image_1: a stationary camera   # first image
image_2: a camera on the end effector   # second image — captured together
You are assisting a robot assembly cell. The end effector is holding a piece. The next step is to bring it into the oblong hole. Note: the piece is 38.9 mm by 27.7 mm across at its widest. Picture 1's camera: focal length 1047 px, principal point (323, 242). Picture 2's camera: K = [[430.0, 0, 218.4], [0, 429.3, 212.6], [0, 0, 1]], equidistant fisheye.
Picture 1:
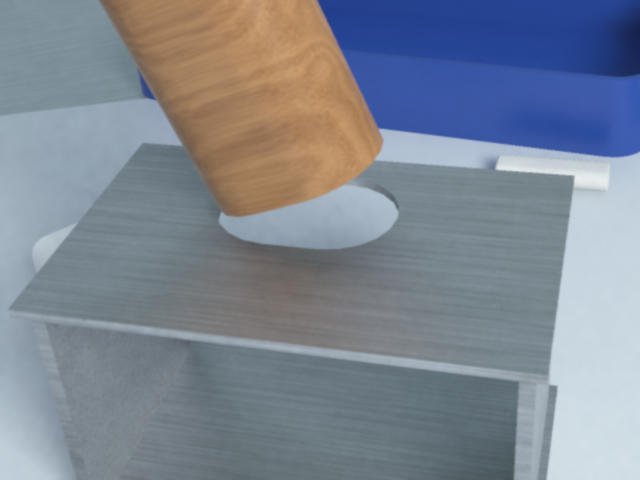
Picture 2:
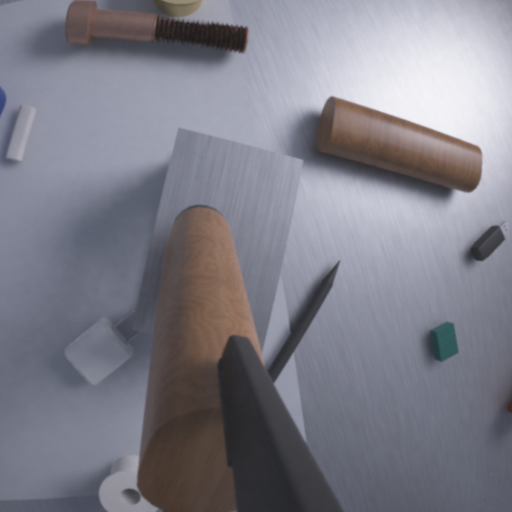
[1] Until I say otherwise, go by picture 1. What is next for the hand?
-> Swing the piece's rear end 21 degrees right and 7 degrees towards the camera, pivoting on its tip. Roll it 3 degrees counterclockwise, as seen from its rear end. Shift the piece 1 mm right and 1 mm towards the camera. Then guide it straight in.
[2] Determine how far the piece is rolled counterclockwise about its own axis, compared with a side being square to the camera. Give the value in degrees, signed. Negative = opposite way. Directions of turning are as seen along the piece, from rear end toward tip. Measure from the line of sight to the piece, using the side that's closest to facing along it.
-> -31
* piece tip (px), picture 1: (299, 172)
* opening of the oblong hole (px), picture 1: (307, 209)
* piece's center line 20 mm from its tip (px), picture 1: (256, 90)
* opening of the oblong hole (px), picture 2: (197, 244)
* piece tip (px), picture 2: (197, 246)
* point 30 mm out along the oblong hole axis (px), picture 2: (204, 244)
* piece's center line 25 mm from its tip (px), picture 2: (198, 269)
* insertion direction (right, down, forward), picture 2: [-0.14, 0.07, 0.99]
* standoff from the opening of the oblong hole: 9 mm
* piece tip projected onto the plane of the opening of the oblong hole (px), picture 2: (195, 246)
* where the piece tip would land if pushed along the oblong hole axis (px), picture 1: (302, 206)
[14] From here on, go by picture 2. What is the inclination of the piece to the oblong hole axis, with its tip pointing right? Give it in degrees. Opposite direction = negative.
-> 4
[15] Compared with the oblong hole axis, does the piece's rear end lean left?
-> yes
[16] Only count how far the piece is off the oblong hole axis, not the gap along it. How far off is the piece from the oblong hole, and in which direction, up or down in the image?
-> 1 mm down
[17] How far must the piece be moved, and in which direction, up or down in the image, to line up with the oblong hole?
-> 1 mm up
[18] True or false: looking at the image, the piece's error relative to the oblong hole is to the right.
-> False
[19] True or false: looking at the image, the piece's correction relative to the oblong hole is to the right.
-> True
